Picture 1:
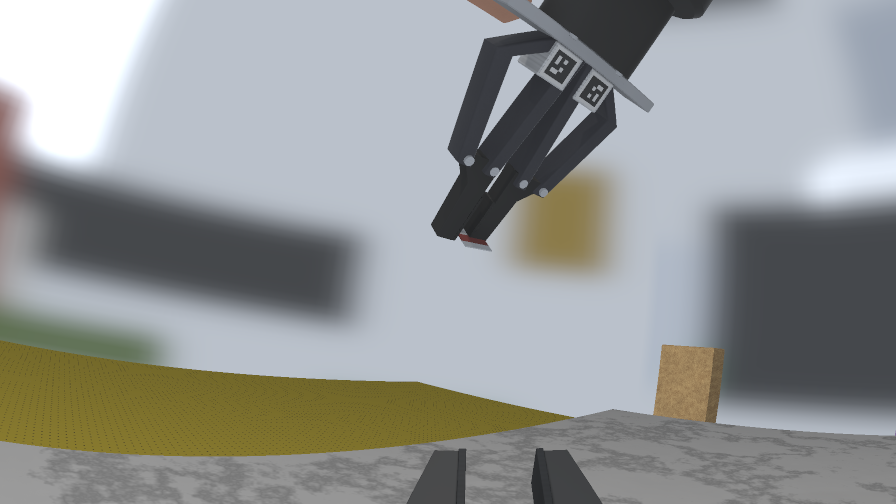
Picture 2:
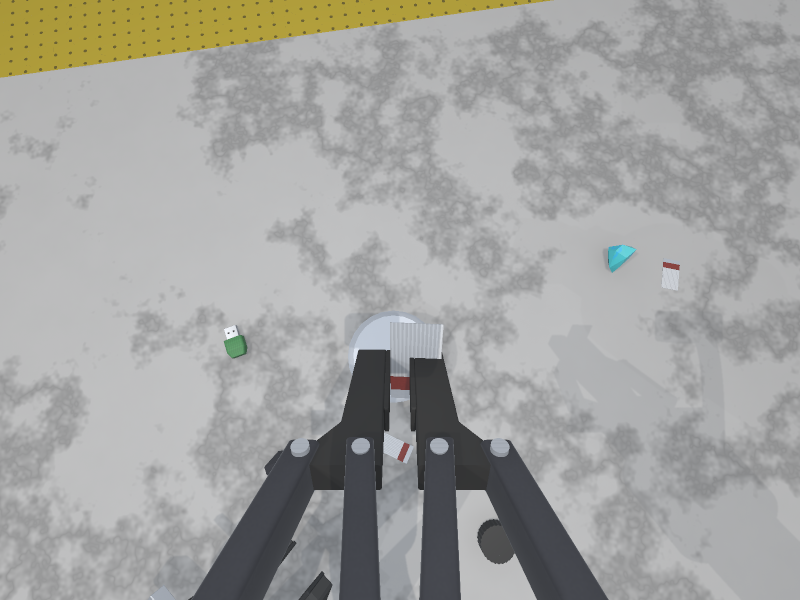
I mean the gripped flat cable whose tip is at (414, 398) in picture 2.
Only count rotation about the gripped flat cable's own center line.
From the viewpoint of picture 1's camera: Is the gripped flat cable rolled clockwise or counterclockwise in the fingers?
Counterclockwise
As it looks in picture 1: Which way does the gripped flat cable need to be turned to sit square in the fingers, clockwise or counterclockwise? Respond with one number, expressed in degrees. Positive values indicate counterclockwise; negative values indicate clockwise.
-4
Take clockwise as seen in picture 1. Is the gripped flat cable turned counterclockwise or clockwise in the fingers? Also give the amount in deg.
4° counterclockwise
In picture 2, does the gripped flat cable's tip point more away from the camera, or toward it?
Away
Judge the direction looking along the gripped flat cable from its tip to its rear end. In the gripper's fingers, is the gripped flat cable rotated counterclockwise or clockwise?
Counterclockwise
